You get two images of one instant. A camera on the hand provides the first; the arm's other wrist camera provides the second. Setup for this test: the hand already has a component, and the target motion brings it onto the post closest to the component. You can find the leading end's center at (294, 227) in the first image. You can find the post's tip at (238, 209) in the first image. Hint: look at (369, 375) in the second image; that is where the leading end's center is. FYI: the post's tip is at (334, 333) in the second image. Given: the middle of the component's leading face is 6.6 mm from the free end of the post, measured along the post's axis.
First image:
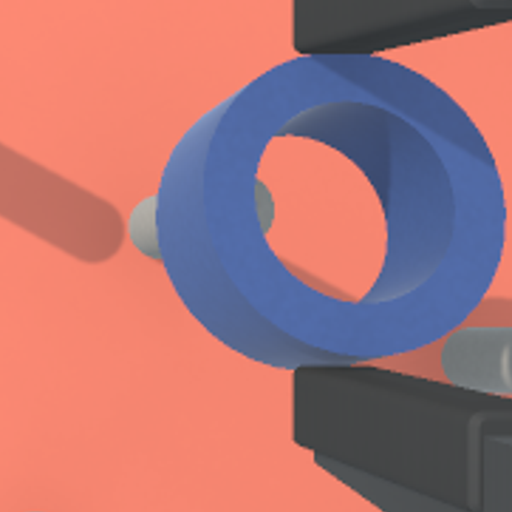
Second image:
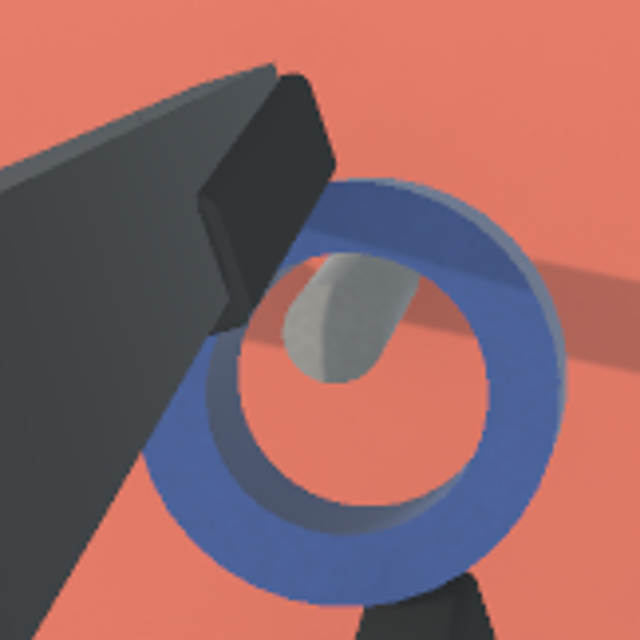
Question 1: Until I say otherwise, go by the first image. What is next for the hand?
Swing the component's back end 6° toward the bottom of the picture and 4° nearer to the camera, pivoting on its leading end. Then push it straight on.
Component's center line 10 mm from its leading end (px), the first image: (346, 204)
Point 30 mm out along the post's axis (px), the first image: (383, 175)
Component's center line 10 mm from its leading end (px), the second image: (350, 391)
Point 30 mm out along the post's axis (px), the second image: (261, 444)
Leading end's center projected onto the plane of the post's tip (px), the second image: (381, 353)
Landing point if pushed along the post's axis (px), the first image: (266, 232)
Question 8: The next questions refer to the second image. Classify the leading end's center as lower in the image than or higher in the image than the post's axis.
Lower
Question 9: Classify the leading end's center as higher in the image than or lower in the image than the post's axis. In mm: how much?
1.4 mm lower
